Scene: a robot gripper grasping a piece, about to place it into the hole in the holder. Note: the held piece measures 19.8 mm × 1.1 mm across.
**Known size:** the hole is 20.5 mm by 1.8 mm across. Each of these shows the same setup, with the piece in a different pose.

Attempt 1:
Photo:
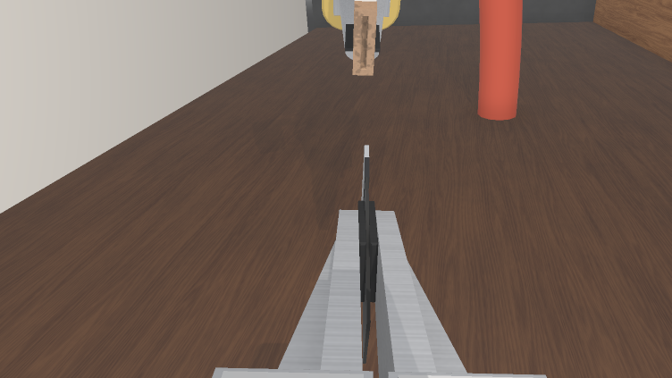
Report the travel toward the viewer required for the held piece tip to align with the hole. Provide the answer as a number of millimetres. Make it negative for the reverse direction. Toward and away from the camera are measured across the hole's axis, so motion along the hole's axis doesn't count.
0.0
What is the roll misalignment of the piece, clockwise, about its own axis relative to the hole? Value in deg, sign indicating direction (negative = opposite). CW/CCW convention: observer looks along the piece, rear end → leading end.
0
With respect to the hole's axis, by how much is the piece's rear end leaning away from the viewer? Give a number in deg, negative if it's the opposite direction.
0
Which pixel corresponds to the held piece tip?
(365, 172)
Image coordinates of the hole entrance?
(364, 44)

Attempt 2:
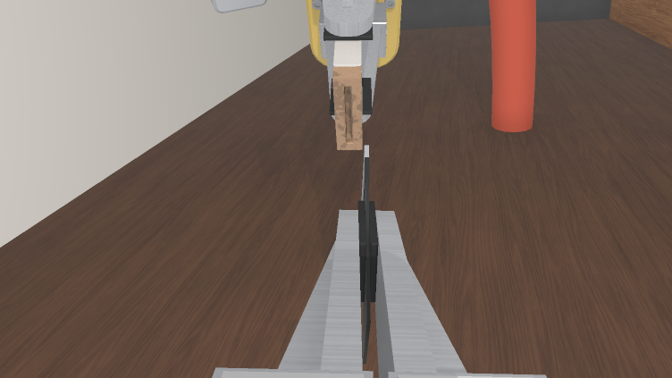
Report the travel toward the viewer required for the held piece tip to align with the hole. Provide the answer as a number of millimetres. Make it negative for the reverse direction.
+3.4
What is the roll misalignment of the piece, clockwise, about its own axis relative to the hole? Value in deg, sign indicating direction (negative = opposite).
+2
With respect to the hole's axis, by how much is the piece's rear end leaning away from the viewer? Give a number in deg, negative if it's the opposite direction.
0
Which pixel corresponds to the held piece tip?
(365, 172)
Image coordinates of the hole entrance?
(348, 116)

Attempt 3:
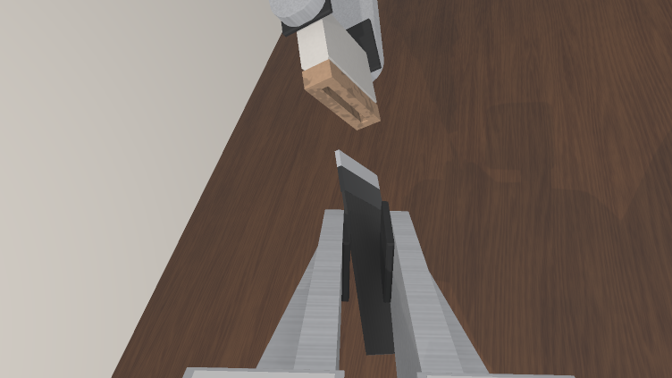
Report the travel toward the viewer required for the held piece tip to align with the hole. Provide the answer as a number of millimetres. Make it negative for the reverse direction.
+4.1
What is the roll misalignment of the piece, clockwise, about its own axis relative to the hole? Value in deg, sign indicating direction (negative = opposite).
0
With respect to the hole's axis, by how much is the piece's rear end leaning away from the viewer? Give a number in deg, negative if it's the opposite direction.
-1
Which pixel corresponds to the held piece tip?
(357, 164)
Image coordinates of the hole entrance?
(345, 106)

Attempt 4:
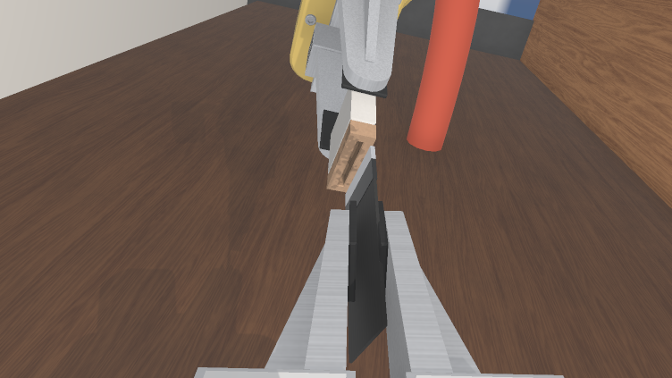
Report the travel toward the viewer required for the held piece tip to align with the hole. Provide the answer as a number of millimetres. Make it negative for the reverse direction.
-12.0
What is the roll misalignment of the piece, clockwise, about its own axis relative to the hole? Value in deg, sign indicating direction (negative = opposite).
+2
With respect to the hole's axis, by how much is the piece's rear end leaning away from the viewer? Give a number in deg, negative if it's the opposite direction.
-1
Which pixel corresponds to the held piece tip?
(359, 171)
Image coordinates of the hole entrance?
(349, 165)

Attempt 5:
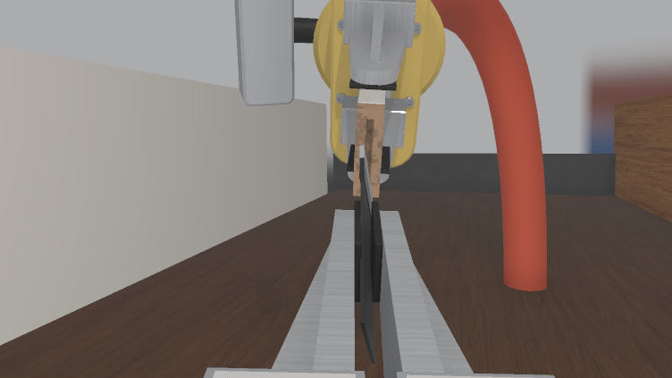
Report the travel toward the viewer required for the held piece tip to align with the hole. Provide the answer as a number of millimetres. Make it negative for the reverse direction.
+0.2
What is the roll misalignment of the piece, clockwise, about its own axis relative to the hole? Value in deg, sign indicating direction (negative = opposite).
-9
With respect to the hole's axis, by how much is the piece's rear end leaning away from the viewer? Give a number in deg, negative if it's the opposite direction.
+20
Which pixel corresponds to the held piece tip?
(366, 172)
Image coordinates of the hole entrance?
(368, 155)

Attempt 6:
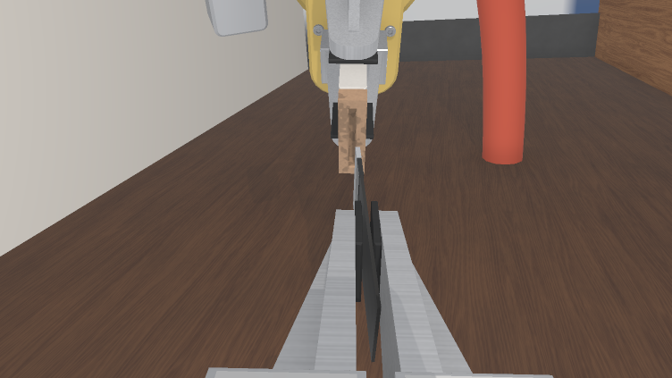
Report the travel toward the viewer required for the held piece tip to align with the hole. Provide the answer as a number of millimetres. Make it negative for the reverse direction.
+2.3
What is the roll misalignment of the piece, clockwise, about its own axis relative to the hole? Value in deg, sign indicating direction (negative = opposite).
+1
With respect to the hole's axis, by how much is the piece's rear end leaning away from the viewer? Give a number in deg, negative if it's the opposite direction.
-2
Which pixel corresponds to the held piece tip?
(356, 176)
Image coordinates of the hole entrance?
(352, 139)

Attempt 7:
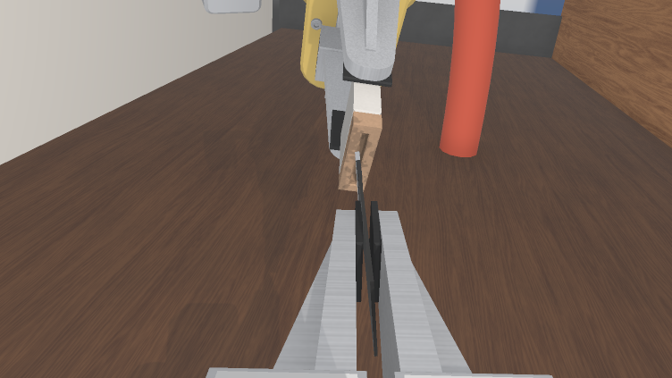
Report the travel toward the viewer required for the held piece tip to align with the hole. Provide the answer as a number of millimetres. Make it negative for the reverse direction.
+0.1
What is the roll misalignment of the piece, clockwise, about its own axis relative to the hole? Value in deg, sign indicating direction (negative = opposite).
-13
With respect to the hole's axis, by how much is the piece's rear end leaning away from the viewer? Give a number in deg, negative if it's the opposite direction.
-16
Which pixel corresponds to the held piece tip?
(359, 184)
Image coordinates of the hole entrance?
(358, 161)

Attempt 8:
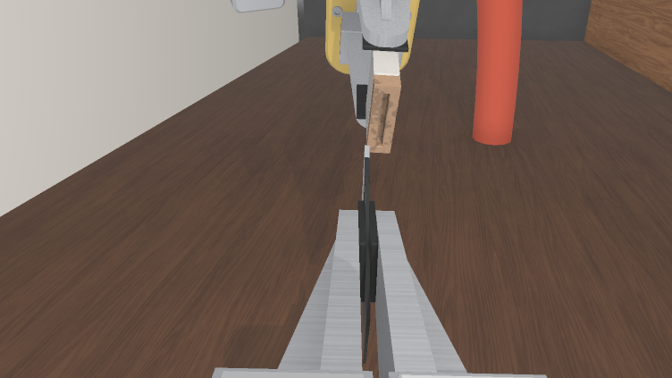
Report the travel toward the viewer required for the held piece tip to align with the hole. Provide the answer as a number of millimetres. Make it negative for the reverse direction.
-3.6
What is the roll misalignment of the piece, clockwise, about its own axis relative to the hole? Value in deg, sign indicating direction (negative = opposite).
-2
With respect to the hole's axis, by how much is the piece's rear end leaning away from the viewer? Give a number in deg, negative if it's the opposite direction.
-1
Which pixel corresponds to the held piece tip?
(365, 173)
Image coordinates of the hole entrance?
(382, 121)
